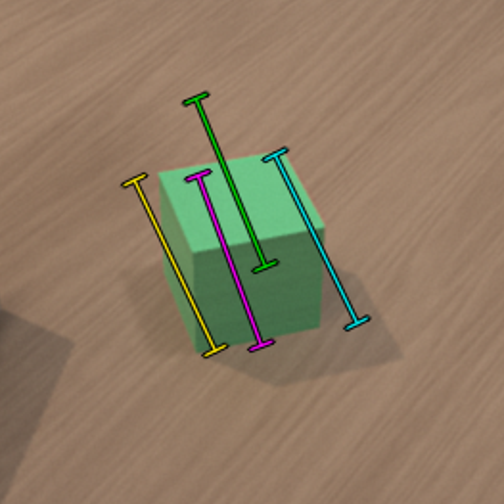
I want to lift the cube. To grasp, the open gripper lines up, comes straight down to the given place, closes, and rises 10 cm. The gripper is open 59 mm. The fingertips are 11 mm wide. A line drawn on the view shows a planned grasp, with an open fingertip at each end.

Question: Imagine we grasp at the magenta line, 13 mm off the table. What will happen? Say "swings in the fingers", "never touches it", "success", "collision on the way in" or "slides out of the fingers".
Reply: success
